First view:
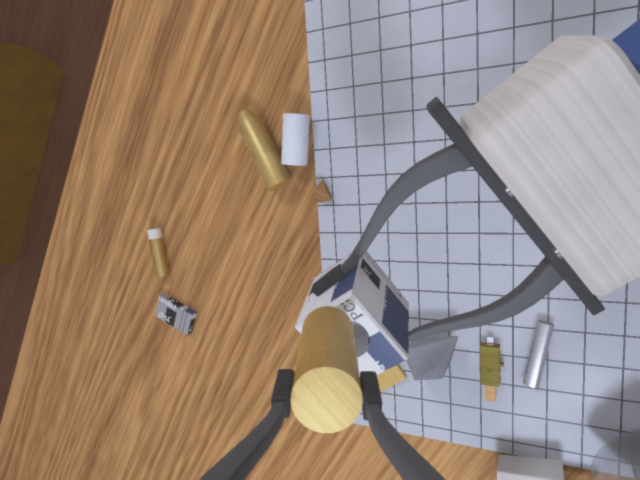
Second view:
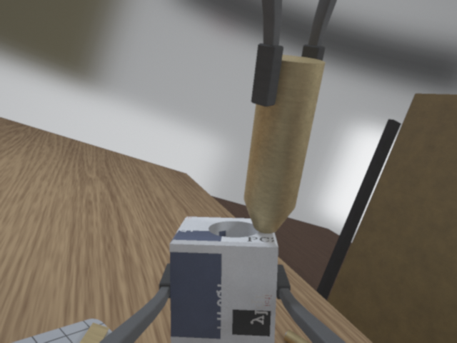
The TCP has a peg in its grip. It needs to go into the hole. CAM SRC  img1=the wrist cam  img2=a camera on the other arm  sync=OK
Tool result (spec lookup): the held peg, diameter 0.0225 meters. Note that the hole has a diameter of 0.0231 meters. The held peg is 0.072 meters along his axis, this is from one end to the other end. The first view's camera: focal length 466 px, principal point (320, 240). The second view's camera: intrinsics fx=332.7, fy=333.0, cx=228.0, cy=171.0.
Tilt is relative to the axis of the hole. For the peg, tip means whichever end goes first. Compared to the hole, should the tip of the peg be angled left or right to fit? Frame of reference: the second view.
Right.
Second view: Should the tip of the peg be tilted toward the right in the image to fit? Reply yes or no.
yes
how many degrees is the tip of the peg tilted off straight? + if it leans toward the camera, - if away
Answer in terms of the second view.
-16°
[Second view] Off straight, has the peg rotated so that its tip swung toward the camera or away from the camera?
Away from the camera
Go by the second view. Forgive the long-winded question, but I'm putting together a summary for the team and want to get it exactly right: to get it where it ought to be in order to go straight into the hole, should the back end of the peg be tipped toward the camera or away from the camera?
Away
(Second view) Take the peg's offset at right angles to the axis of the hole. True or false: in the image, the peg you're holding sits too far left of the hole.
False
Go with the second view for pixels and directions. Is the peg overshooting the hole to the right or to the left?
right
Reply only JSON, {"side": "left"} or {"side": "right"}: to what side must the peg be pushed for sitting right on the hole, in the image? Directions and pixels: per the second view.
{"side": "left"}
